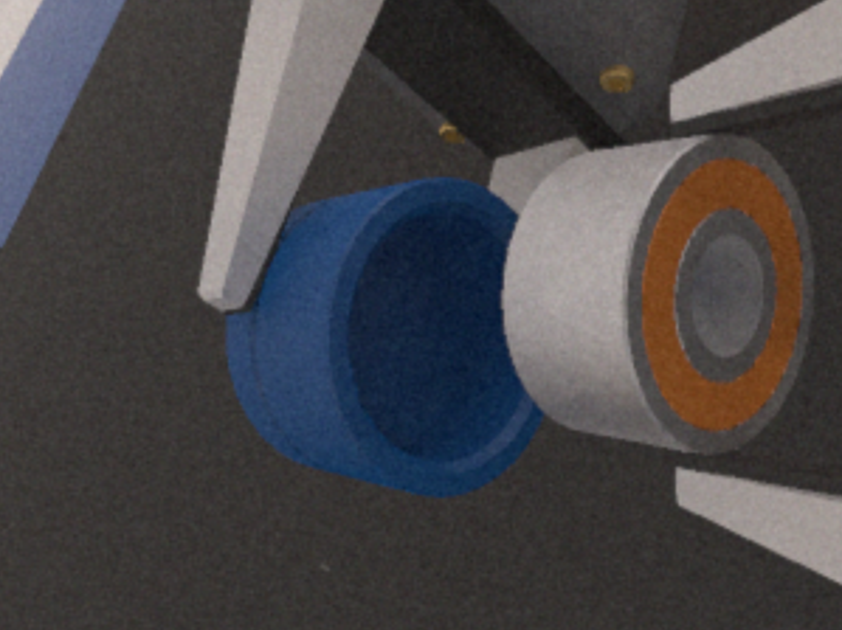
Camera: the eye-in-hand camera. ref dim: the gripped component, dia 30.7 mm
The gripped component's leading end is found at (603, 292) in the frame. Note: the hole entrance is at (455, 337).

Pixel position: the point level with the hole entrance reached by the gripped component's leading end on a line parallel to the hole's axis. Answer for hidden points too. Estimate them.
(490, 296)
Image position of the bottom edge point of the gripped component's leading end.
(597, 431)
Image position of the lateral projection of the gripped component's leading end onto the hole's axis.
(567, 339)
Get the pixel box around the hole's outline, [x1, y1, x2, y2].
[355, 210, 541, 463]
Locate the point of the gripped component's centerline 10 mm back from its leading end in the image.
(690, 295)
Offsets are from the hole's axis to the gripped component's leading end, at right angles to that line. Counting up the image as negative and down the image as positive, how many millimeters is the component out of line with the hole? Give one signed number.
-5.1 mm
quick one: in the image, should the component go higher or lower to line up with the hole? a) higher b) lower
b
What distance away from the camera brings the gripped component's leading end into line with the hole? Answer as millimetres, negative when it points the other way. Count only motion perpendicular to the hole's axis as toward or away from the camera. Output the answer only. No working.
-6.1
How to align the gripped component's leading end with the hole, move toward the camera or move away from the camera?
toward
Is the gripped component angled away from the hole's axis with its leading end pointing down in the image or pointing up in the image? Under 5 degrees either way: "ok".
ok
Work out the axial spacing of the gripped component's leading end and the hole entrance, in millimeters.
16.3 mm
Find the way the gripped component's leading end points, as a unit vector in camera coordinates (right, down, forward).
[-0.50, -0.06, 0.86]
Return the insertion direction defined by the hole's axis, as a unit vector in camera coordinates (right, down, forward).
[-0.52, -0.01, 0.85]
